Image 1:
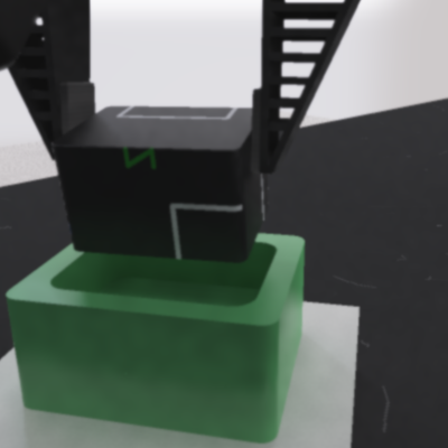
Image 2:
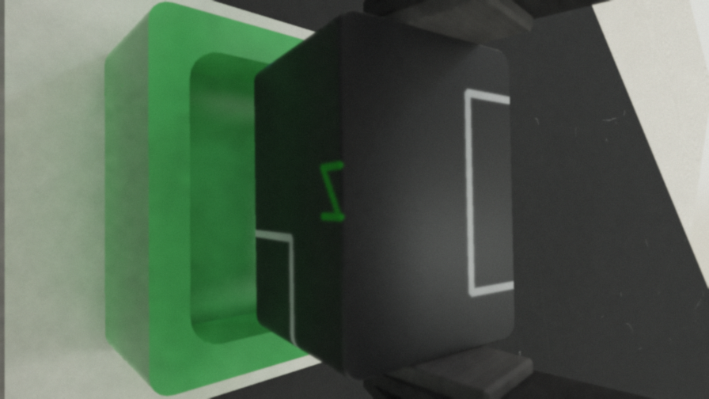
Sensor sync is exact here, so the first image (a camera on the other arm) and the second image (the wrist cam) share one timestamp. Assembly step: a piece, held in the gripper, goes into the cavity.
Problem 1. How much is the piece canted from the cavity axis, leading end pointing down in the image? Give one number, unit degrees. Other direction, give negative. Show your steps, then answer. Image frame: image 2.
Leading end at (334, 197)
20 mm back along its center line: (400, 195)
If it were straight, that would be at (412, 197)
The difference has a component of 2.0 px up in the image
At about 6.36 px/mm, that's 2.0 / 6.36 = 0.3 mm
Its rear end leans asin(0.3 / 20) = 1° that way, so its leading end points down in the image
Answer: 1
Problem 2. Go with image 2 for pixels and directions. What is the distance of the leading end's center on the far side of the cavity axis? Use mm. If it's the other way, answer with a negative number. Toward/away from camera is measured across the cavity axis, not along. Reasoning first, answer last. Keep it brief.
Image 2: leading end at (334, 197), cavity at (287, 197)
Image 1: leading end at (176, 226), cavity at (170, 263)
Let g be the gap along the axis, d the offset away from image 2's camera, and s the offset downward in image 2
s ≈ 0.1 mm
In image 2 it looks 9.0 mm out along the axis: 0.54 g + 0.84 d = 9.0
In image 1 it looks 9.7 mm out along the axis: 0.91 g + 0.38 d - 0.15 s = 9.7
Solving: g = 8.5 mm, d = 5.3 mm
Answer: 5.3
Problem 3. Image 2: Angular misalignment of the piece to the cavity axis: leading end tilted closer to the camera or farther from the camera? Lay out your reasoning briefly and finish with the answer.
Leading end at (334, 197)
20 mm back along its center line: (400, 195)
If it were straight, that would be at (412, 197)
The difference has a component of 11.7 px closer to the camera
At about 4.26 px/mm, that's 11.7 / 4.26 = 2.7 mm
Its rear end leans asin(2.7 / 20) = 8° that way, so its leading end points farther from the camera
Answer: Farther
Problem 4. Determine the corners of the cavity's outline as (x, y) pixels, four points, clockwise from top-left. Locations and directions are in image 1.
(40, 287), (111, 230), (280, 243), (252, 308)
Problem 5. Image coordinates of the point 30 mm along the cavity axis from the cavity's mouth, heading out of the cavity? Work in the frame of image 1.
(165, 152)
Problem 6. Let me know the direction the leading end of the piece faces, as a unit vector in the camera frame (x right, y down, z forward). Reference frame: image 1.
[0.05, 0.90, 0.43]
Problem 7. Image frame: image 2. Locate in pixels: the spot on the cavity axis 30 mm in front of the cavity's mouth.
(397, 196)
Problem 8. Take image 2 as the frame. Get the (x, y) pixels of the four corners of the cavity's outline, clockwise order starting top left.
(189, 45), (358, 83), (359, 310), (190, 351)
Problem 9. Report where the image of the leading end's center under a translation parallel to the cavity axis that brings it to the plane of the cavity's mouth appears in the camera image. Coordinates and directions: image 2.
(308, 197)
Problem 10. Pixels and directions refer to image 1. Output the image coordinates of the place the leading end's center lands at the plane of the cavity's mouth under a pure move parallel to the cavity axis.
(177, 255)
